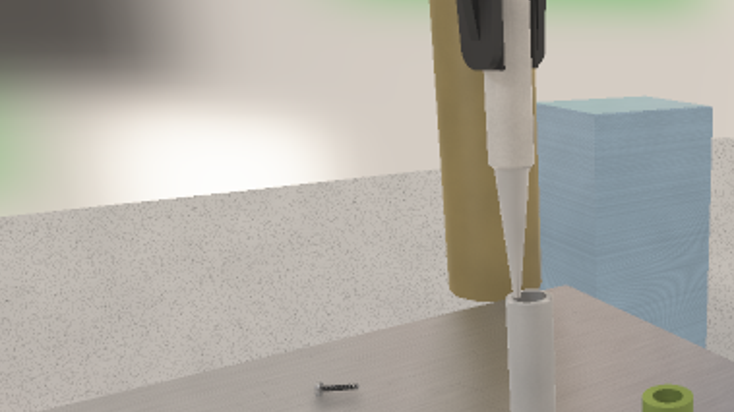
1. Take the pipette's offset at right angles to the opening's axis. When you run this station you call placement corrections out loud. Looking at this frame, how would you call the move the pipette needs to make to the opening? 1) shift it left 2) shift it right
2
